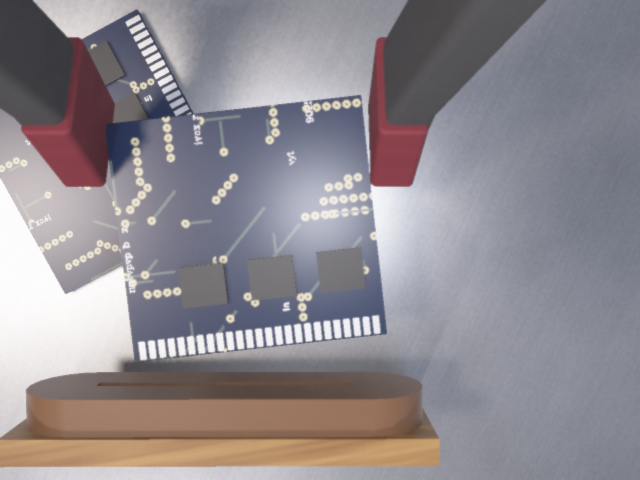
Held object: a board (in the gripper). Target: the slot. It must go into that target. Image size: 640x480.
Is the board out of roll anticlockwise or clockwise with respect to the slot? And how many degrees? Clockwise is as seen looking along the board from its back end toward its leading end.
0°

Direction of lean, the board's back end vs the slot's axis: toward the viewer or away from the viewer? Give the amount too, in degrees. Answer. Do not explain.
away, 1°

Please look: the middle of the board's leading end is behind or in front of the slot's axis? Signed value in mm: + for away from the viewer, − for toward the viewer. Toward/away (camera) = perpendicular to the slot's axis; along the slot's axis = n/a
-4

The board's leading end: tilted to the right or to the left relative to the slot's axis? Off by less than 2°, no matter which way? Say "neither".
right

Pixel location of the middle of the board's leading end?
[261, 347]

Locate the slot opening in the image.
[224, 383]

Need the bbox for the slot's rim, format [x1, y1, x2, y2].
[96, 382, 351, 385]

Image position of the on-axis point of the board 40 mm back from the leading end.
[238, 152]

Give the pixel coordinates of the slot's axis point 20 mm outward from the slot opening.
[223, 289]

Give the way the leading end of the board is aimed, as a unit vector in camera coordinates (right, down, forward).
[0.11, 0.99, 0.05]

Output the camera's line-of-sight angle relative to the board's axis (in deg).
80°

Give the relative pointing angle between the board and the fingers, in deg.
67°

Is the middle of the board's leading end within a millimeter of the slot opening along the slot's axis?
no

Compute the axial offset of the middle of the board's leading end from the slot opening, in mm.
8 mm

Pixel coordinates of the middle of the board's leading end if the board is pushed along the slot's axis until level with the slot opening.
[261, 388]

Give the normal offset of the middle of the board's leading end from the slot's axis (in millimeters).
9 mm
